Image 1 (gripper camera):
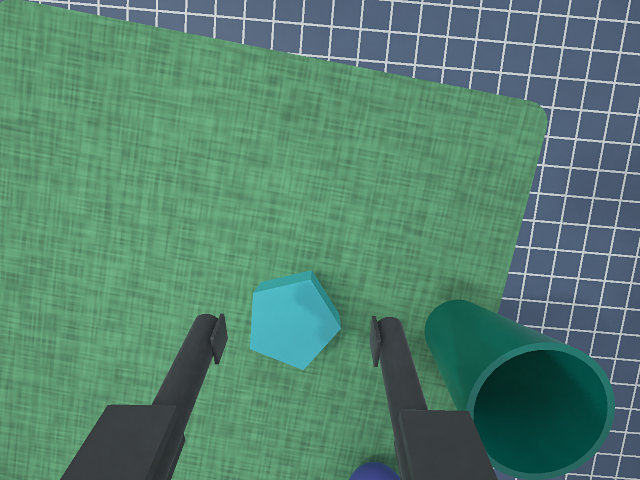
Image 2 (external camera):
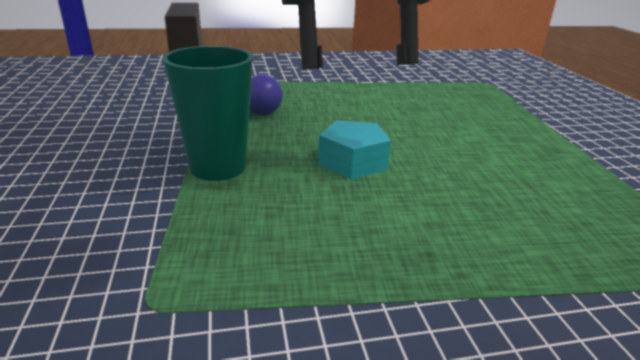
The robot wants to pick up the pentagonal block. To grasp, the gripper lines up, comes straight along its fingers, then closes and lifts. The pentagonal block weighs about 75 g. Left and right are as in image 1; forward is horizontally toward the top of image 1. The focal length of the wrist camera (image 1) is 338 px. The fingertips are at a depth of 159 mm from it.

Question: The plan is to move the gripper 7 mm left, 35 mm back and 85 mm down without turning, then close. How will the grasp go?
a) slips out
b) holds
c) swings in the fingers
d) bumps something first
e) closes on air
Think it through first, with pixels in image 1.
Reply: Open fingertips: [251, 328] and [344, 330]
Their height above the table: 15 mm
Way in: clear.
The fingers overlap it by 18 mm from their tips.
Width at the pads: 61 mm
Once gripped, the pads press on it about 20° from head-on.
Weight: about 75 g
Center of mass: [293, 316]
The pads can hold that.
Answer: b

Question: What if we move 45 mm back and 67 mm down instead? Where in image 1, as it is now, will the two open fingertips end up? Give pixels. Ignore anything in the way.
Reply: [256, 352] and [355, 354]

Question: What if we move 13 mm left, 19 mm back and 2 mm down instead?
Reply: [202, 363] and [342, 365]

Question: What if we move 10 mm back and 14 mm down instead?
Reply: [234, 334] and [366, 337]

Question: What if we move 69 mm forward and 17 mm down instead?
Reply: [231, 179] and [368, 181]

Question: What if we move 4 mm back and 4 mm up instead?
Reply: [224, 338] and [371, 340]

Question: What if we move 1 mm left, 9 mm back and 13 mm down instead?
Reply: [232, 332] and [365, 335]

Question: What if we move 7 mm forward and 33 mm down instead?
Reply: [242, 292] and [362, 294]
